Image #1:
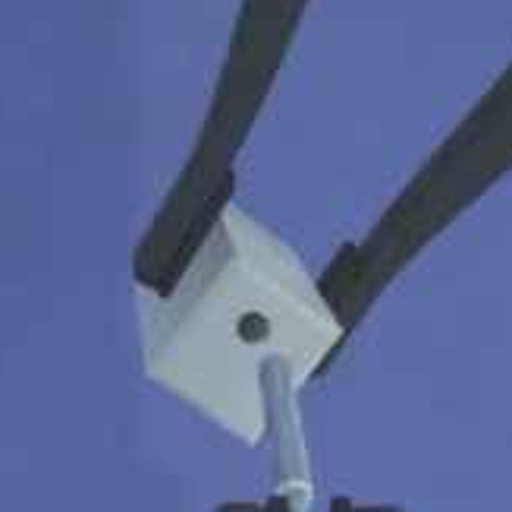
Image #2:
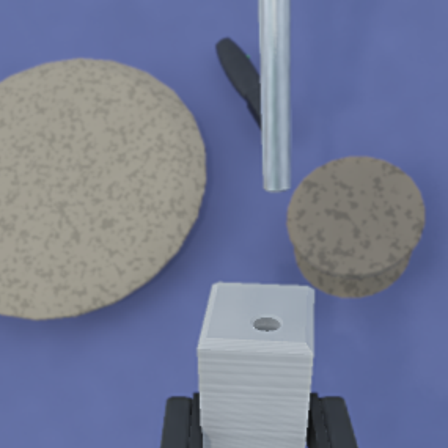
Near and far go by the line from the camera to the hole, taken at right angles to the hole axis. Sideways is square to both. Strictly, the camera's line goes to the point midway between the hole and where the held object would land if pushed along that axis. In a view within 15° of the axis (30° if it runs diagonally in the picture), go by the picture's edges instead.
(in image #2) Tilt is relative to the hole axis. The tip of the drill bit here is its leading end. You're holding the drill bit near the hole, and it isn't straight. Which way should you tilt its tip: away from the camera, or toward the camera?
away

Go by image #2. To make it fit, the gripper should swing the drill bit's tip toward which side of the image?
Left

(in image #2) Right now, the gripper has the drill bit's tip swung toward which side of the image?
Right

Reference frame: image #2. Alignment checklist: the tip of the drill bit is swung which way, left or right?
right

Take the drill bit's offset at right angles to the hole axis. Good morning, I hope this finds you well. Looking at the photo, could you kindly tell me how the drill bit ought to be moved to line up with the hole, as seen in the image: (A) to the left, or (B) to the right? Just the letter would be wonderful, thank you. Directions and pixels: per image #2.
A

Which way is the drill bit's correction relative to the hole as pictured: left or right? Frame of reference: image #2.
Left

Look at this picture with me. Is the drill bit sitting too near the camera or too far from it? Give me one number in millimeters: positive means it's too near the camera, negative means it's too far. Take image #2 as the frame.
+1.3 mm

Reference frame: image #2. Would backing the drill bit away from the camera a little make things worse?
No
